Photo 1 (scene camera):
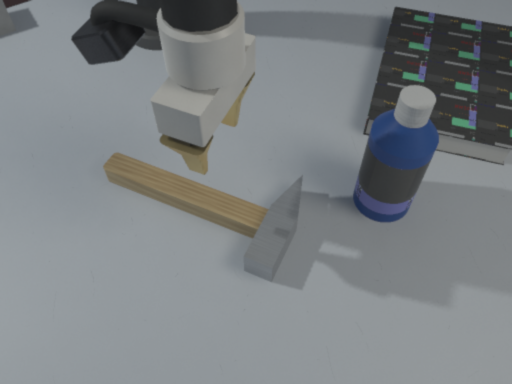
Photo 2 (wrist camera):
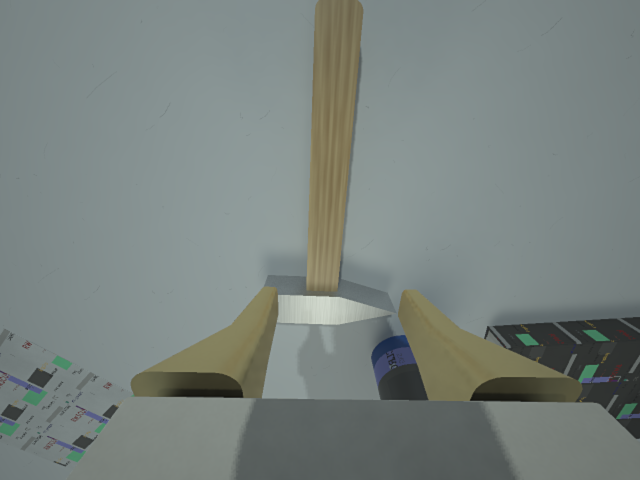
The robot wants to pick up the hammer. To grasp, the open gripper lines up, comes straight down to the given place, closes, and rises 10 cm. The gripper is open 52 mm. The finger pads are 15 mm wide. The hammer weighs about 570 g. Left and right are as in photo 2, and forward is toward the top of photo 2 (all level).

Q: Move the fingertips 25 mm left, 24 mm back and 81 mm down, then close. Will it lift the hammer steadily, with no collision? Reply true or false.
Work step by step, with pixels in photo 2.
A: Open fingertips: [264, 259] and [331, 260]
Their height above the table: 17 mm
Way in: a finger hits the hammer at [332, 256].
Answer: false
